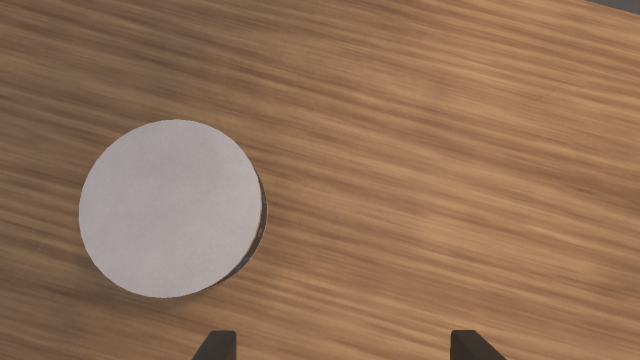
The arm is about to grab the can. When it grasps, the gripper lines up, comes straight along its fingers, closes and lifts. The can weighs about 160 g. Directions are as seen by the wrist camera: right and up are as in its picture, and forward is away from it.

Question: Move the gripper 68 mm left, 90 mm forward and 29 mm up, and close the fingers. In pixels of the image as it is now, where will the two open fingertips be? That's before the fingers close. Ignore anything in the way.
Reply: (146, 224) and (267, 225)

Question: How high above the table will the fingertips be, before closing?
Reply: 8 mm

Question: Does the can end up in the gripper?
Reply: No.
